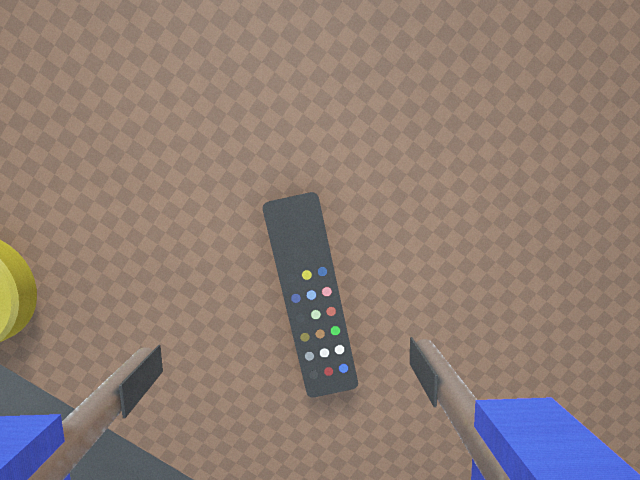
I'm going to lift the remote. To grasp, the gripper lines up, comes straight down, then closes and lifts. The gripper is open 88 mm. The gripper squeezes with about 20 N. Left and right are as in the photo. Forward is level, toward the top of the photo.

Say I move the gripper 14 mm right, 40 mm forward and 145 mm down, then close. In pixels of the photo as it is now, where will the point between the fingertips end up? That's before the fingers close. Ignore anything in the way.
[317, 212]

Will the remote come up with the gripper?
Yes.
